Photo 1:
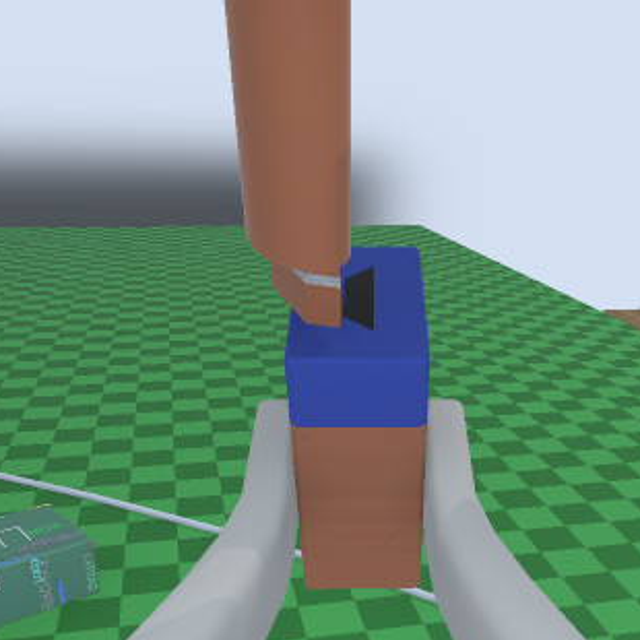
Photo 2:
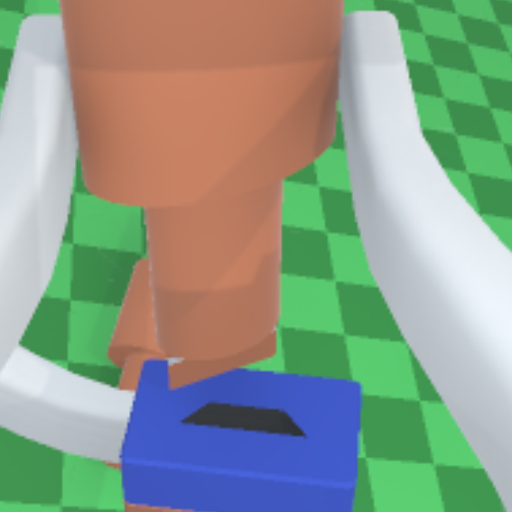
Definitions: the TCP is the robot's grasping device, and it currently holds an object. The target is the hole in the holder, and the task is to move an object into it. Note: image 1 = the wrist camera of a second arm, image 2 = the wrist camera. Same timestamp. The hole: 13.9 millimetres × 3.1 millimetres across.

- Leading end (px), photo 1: (300, 302)
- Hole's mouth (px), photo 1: (358, 296)
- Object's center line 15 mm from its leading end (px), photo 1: (293, 152)
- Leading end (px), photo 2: (219, 364)
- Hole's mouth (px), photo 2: (245, 418)
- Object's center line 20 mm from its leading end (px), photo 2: (215, 237)
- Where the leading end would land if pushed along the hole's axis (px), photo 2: (219, 372)
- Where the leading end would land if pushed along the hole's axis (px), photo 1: (301, 314)

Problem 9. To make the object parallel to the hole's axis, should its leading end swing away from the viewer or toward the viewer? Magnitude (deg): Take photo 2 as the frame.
1 degree toward

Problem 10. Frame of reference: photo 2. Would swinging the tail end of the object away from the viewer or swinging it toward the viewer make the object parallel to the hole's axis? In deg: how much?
1 degree away

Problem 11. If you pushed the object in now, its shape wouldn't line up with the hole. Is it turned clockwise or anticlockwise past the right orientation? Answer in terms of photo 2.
It's turned anticlockwise past it.

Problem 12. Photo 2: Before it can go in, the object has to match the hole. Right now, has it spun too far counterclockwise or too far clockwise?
counterclockwise

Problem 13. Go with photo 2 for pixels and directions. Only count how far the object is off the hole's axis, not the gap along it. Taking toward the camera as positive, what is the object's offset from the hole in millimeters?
-6 mm

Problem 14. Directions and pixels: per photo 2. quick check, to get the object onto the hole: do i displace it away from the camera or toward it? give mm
toward the camera, 6 mm

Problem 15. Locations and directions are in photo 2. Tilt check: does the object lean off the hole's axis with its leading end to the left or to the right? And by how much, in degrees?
1 degree right

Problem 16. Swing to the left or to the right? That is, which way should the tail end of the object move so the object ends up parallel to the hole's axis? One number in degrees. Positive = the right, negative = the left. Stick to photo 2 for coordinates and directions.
+1

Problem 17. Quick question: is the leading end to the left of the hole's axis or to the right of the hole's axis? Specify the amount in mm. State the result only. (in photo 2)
3 mm left

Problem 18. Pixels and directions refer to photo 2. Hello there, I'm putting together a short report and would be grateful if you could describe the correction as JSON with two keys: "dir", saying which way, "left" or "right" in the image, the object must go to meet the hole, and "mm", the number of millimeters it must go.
{"dir": "right", "mm": 3}
